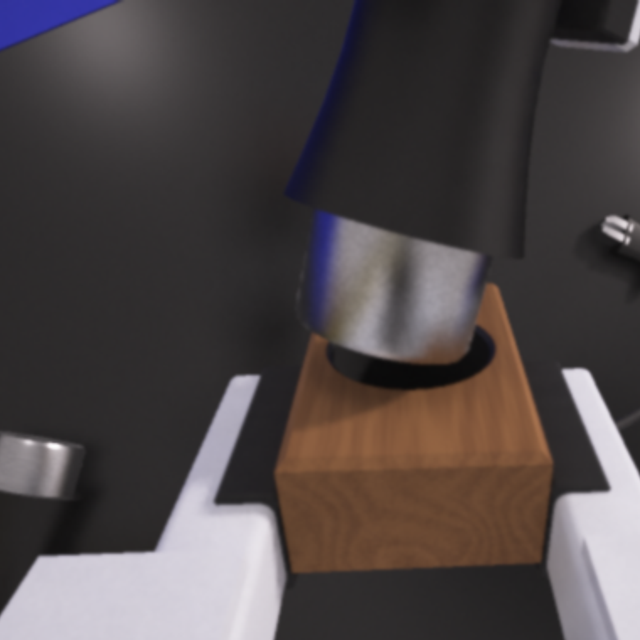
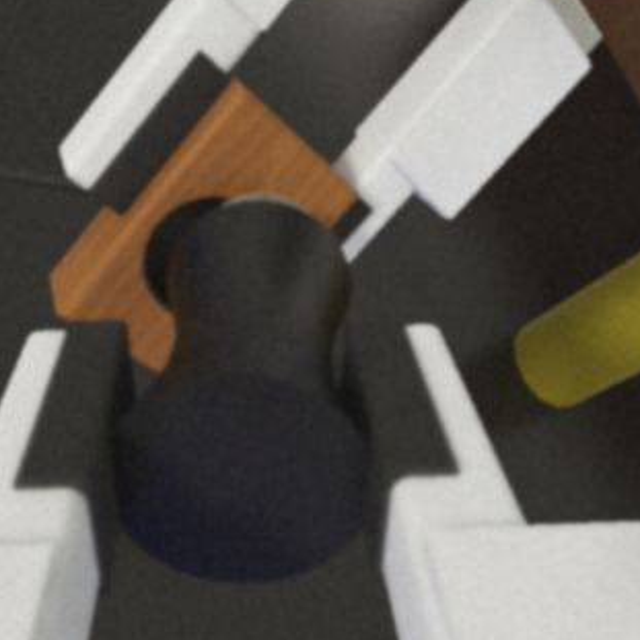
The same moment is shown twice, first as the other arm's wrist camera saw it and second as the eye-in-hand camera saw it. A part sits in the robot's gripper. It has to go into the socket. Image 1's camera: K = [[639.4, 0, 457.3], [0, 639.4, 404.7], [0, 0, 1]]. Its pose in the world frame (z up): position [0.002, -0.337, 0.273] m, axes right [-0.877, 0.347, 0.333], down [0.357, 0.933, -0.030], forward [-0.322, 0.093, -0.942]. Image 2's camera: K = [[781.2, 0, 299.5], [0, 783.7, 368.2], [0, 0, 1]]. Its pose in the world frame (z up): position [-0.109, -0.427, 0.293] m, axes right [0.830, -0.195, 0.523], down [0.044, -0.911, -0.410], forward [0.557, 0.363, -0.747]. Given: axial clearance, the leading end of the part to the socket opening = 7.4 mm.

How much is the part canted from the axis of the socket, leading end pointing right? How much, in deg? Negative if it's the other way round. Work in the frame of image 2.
19.6
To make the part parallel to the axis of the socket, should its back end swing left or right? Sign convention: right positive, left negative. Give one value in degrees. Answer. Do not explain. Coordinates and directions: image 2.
19.6
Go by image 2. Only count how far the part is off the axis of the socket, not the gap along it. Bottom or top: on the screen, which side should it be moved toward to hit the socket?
bottom
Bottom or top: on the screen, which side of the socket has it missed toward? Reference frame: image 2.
top
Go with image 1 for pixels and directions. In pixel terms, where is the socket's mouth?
(411,345)
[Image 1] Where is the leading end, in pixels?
(382,334)
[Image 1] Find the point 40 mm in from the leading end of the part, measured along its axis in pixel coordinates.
(446,56)
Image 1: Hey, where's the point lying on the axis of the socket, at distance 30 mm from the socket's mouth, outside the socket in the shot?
(407,168)
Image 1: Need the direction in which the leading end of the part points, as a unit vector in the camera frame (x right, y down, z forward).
[-0.26, 0.91, 0.32]
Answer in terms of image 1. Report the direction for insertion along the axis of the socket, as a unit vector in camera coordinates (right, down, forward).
[-0.02, 0.84, 0.55]
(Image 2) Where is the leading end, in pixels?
(263,252)
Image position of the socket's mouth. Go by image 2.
(210,261)
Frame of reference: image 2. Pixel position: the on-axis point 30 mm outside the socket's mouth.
(248,327)
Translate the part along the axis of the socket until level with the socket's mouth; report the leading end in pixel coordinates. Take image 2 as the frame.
(253,239)
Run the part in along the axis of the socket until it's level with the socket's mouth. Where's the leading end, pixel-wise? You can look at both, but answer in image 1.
(384,374)
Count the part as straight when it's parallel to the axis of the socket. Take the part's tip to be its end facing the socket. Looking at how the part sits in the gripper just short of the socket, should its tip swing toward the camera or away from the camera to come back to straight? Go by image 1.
Its tip should swing 12.6° away from the camera.
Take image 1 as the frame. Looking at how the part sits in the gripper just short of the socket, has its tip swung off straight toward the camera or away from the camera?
Its tip has swung 12.6° toward the camera.
